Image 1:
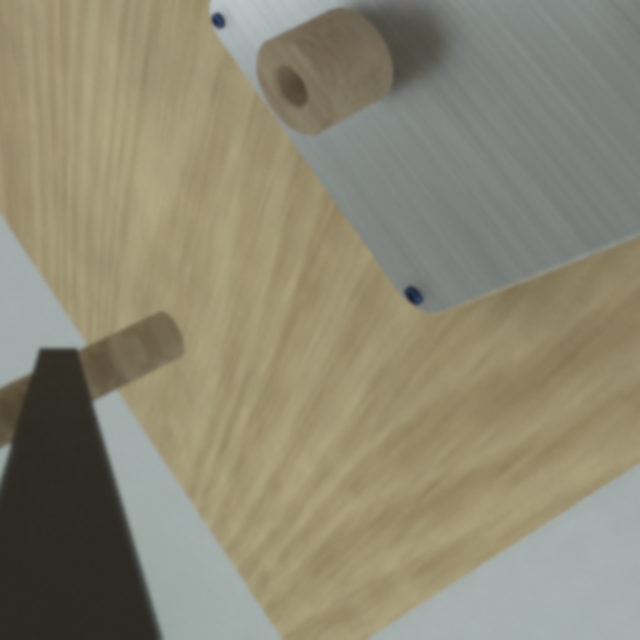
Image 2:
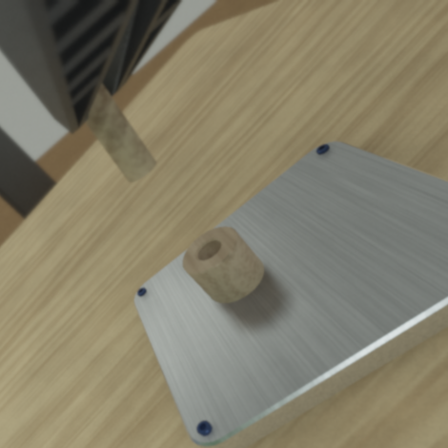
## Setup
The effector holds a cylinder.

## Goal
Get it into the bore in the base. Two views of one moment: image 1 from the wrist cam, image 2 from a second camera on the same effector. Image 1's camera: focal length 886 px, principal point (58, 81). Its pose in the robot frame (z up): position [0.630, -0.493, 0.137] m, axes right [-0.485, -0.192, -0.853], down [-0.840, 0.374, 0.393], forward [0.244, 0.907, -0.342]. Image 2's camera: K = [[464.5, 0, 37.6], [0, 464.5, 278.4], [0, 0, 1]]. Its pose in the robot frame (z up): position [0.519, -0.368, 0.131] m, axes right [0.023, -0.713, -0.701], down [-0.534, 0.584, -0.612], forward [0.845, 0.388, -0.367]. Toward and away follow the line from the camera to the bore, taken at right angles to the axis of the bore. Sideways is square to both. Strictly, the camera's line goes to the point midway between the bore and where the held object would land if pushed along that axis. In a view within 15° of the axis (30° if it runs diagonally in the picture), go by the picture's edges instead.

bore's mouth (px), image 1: (289, 88)
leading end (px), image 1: (170, 333)
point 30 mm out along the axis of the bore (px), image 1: (155, 157)
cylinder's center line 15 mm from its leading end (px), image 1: (87, 374)
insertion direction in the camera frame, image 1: [0.85, -0.39, 0.34]
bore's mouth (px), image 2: (208, 249)
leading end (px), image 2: (142, 171)
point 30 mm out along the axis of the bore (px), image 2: (149, 183)
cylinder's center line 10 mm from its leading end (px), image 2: (117, 136)
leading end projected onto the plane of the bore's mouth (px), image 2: (246, 288)
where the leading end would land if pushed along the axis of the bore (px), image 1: (379, 207)

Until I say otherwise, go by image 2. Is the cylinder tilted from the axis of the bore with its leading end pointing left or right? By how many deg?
6° left

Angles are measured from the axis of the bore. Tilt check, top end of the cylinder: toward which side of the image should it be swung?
Left

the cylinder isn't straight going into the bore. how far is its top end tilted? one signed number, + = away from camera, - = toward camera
+4°

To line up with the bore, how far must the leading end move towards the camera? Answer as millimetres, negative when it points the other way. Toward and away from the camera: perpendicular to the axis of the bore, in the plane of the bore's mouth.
-26

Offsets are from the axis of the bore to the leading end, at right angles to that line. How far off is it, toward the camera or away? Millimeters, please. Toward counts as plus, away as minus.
+26 mm

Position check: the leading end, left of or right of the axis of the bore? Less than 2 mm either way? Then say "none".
none
